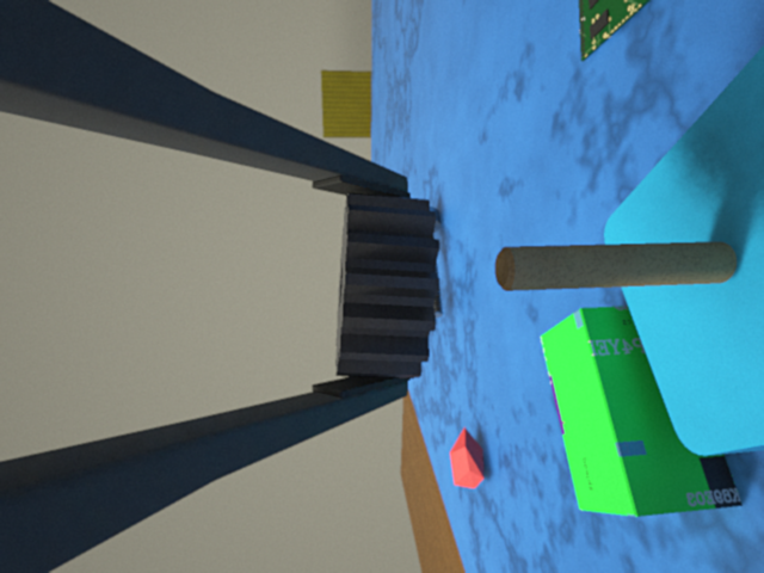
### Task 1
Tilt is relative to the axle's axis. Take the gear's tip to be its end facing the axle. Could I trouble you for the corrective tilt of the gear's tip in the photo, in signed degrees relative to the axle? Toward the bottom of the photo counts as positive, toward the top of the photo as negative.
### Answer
-5°

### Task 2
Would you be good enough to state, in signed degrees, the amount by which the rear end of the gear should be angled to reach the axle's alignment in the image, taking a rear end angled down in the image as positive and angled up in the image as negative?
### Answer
+5°

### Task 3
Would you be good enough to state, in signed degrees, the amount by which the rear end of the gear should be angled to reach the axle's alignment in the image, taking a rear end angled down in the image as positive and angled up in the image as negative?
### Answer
+5°

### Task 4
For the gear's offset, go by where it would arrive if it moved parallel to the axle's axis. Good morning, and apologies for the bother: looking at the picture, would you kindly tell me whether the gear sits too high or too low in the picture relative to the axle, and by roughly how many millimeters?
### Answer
Too low, by 4.4 mm

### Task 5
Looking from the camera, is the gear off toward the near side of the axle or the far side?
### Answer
Far side

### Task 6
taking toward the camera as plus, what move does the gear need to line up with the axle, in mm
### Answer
+6.8 mm
